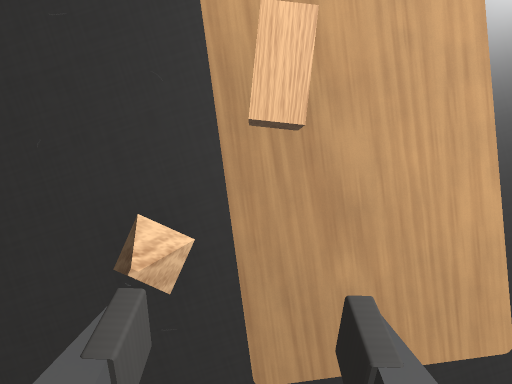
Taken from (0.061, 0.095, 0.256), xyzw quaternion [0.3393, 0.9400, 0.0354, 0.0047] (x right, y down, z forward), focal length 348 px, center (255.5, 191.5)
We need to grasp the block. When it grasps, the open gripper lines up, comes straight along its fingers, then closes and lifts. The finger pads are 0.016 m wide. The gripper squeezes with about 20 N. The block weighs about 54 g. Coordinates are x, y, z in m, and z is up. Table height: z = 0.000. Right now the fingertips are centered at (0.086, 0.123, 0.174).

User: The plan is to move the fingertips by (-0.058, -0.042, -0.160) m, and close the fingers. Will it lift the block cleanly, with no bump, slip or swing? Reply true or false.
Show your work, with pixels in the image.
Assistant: Open fingertips: (240, 119) and (307, 121)
Their height above the table: 0.014 m
Way in: clear.
The fingers overlap it by 0.021 m from their tips.
Width at the pads: 0.036 m
Once gripped, the pads press on it head-on.
Weight: about 54 g
Center of mass: (280, 70)
The pads can hold that.
Answer: true

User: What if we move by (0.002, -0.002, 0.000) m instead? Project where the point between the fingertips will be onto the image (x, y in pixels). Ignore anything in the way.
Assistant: (232, 318)

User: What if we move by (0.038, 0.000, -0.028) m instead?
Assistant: (157, 355)

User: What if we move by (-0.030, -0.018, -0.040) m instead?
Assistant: (278, 179)

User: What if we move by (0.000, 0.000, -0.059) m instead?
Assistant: (247, 258)
